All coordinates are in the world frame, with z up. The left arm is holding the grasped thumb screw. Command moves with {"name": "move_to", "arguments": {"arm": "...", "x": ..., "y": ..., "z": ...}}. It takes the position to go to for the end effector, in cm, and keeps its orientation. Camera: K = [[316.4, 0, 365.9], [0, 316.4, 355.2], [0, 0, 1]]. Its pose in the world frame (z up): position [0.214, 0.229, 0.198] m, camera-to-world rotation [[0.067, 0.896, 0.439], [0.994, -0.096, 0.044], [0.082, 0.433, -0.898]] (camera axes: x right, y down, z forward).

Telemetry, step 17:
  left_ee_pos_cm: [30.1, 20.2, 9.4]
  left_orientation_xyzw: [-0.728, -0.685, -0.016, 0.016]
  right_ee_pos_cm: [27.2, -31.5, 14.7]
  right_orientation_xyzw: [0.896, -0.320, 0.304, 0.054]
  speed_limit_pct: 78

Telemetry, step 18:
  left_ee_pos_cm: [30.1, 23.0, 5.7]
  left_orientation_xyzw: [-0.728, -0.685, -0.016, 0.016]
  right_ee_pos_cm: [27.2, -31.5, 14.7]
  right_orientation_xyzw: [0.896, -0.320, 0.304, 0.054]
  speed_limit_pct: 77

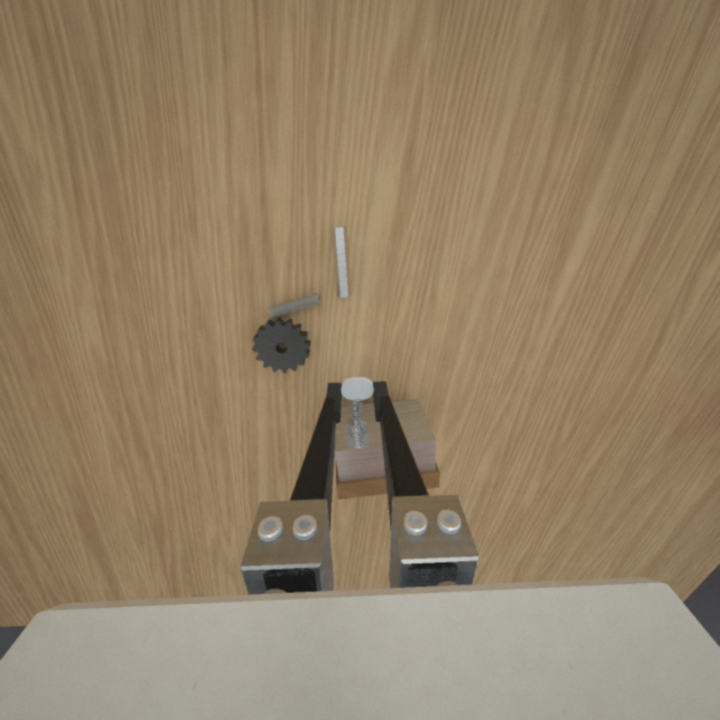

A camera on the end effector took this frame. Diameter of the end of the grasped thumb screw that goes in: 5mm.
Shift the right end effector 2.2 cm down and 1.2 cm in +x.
{"name": "move_to", "arguments": {"arm": "right", "x": 28.4, "y": -31.5, "z": 12.5}}
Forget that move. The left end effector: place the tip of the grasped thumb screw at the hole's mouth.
{"name": "move_to", "arguments": {"arm": "left", "x": 30.4, "y": 23.0, "z": 3.2}}
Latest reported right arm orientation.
[0.896, -0.320, 0.304, 0.054]
